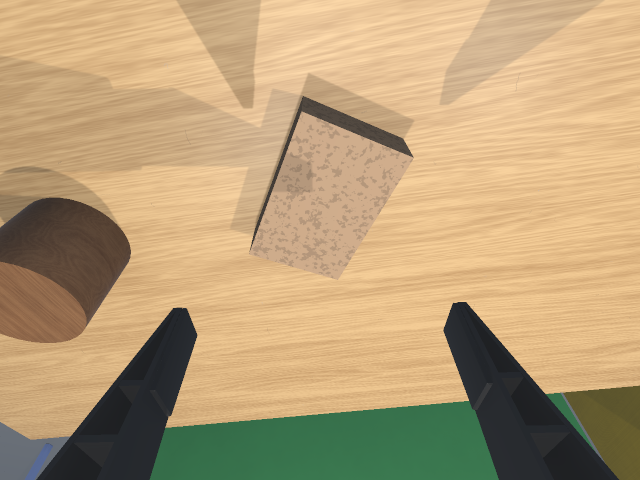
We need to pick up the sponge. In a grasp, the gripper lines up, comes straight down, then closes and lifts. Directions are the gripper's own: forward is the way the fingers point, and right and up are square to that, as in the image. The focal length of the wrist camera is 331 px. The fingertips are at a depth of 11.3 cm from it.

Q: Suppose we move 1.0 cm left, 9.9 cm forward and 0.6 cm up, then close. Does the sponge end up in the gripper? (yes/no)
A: no

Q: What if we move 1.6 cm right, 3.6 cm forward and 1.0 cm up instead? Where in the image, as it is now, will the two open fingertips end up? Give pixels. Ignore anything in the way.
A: (251, 235) and (463, 231)

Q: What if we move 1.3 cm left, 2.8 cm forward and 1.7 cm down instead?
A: (190, 295) and (388, 291)
